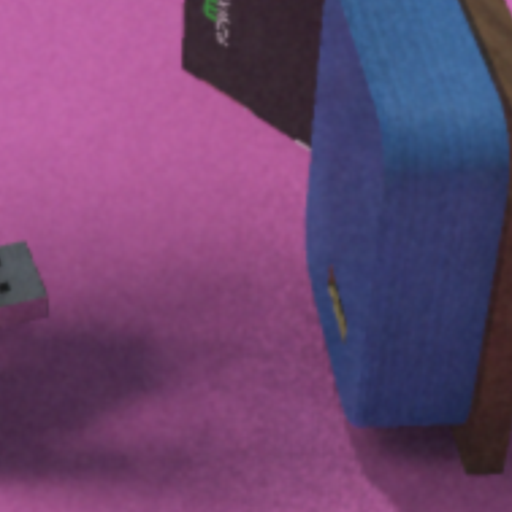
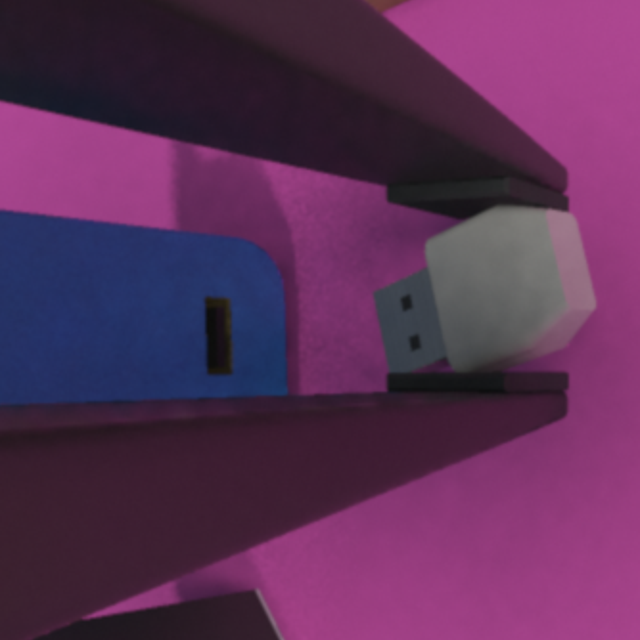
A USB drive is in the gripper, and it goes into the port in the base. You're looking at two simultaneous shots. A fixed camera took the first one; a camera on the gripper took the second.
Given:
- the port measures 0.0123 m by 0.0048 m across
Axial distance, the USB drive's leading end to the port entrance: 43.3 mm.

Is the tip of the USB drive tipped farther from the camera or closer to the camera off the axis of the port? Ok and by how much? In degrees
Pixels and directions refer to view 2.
Closer, 3°
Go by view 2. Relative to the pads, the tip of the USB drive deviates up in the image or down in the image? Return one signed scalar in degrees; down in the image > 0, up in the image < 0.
16
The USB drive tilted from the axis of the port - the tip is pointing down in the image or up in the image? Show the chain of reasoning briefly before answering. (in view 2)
Tip at (392,336)
30 mm back along its center line: (569,260)
If it were straight, that would be at (572,314)
The difference has a component of 54.3 px up in the image
At about 8.64 px/mm, that's 54.3 / 8.64 = 6.3 mm
Its back end leans asin(6.3 / 30) = 12° that way, so its tip points down in the image
=> Down
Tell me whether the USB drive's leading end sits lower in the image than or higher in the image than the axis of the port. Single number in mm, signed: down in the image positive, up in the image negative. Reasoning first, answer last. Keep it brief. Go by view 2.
Tip at (392,336), port at (219,336)
Gap along the axis ≈ 43.3 mm
Pushed straight in, it lands at (197,360)
Its miss has a component of 21.0 px down in the image
Scale that way ≈ 6.46 px/mm
Offset = 21.0 / 6.46 = 3.3 mm
=> 3.3
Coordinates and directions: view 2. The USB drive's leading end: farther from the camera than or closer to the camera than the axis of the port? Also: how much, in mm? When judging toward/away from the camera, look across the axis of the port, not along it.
Closer, 4.4 mm
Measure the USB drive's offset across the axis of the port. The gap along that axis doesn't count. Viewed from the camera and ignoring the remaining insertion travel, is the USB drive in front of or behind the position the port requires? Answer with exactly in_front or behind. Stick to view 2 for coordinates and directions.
in_front
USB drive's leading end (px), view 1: (37,277)
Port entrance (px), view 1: (337,303)
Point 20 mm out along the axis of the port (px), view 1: (199,309)
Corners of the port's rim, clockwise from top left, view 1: (330,261), (347,323), (344,347), (327,284)
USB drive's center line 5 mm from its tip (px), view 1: (4,285)
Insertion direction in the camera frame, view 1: [1.00, -0.04, 0.00]
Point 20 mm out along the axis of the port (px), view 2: (301,324)
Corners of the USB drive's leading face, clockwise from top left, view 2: (371,292), (396,294), (414,380), (389,380)
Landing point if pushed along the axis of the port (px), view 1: (334,265)
